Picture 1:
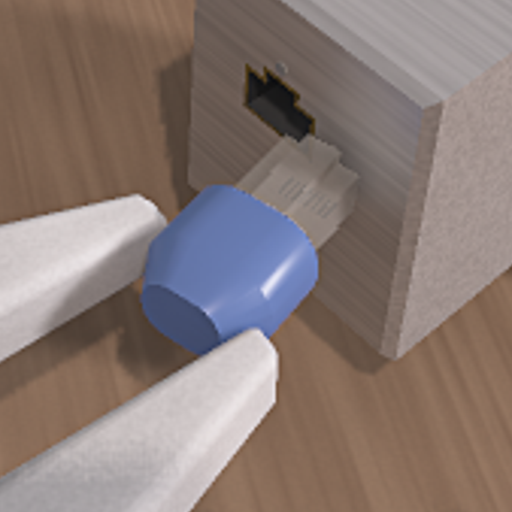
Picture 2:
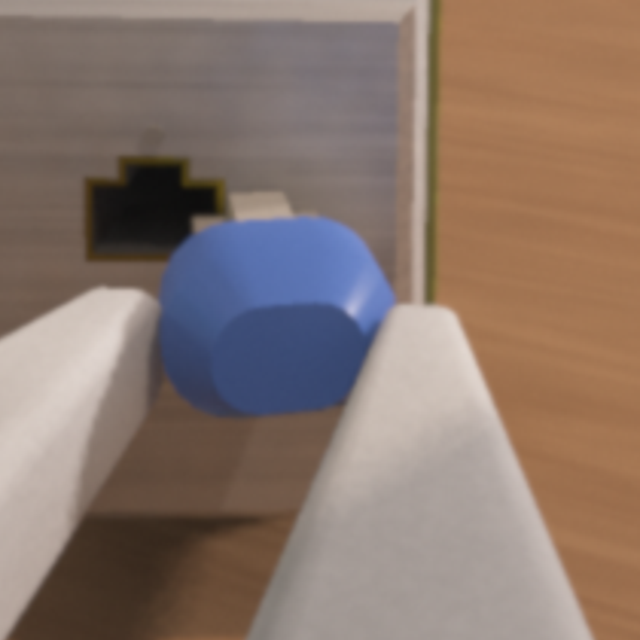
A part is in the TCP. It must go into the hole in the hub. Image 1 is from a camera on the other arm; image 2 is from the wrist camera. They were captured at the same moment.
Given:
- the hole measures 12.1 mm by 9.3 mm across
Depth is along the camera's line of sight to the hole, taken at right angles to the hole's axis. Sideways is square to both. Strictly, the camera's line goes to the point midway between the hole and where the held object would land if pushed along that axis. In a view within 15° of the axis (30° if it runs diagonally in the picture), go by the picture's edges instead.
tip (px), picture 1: (320, 171)
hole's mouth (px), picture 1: (278, 112)
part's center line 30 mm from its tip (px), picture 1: (190, 309)
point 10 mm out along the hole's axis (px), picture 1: (224, 148)
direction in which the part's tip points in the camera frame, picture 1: [0.56, -0.45, 0.69]
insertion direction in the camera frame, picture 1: [0.74, -0.42, 0.53]
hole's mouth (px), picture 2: (155, 219)
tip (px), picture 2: (255, 248)
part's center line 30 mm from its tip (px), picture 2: (286, 349)
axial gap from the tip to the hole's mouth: 0.002 m
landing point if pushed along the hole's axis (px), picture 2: (258, 241)
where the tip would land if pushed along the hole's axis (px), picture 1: (328, 165)
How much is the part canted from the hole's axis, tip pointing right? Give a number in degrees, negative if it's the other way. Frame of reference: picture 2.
-9
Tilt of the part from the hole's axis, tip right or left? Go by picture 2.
left
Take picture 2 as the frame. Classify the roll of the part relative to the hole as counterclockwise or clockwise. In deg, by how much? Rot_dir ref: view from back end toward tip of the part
0°
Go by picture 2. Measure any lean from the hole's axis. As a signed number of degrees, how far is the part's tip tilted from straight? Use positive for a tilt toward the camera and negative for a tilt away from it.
-11°
